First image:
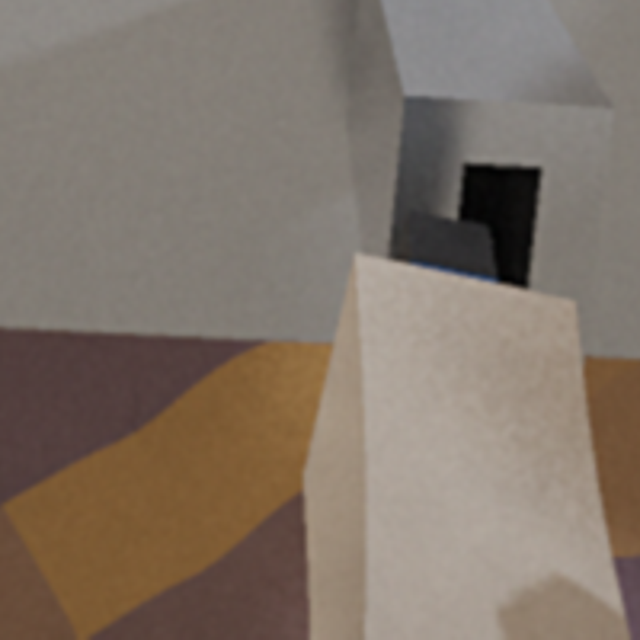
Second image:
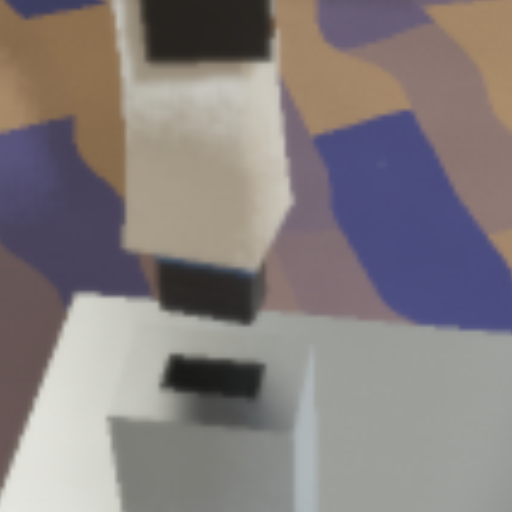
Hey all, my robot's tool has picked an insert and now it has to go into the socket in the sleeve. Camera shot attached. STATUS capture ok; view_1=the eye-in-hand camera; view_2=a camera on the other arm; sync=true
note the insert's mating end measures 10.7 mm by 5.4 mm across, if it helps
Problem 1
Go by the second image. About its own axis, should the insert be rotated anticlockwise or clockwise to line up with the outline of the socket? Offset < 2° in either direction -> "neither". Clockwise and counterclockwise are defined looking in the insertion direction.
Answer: Anticlockwise
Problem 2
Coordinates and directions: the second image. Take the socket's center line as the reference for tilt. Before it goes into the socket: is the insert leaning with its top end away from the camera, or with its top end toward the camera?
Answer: away
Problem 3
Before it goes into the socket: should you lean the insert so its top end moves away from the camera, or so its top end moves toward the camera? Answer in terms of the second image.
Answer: toward
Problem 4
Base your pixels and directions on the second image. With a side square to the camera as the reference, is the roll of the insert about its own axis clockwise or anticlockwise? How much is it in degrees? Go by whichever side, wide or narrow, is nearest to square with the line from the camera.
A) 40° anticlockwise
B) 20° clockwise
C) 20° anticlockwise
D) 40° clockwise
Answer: B
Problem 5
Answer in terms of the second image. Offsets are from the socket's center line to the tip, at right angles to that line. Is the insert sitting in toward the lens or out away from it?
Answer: out
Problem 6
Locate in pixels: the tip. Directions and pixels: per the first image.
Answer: (430, 287)
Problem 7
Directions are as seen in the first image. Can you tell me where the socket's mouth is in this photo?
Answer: (494, 237)
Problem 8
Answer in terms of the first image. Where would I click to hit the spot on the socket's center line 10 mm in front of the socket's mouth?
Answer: (521, 320)
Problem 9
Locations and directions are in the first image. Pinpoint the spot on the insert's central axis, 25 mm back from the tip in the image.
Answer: (453, 583)
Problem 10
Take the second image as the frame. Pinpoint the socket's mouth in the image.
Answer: (212, 376)
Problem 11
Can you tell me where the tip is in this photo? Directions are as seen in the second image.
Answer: (213, 304)
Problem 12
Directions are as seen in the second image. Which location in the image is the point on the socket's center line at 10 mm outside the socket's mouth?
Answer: (207, 309)
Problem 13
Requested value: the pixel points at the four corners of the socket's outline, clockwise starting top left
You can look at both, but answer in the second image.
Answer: (169, 353), (266, 363), (257, 399), (158, 389)
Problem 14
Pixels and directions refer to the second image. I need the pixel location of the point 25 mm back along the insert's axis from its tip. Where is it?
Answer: (203, 105)
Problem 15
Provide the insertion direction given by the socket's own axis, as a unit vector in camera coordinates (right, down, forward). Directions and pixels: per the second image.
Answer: [-0.01, 0.66, 0.75]
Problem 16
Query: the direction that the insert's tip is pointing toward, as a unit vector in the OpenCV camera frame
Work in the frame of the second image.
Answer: [-0.02, 0.72, 0.69]
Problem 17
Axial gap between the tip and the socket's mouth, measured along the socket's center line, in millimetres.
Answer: 6 mm
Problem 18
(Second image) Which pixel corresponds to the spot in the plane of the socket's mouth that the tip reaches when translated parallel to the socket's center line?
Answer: (216, 343)
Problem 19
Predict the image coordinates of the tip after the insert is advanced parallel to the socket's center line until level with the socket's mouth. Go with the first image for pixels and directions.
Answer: (420, 240)
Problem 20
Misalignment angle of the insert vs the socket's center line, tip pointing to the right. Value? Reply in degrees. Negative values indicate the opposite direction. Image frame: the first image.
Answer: 4
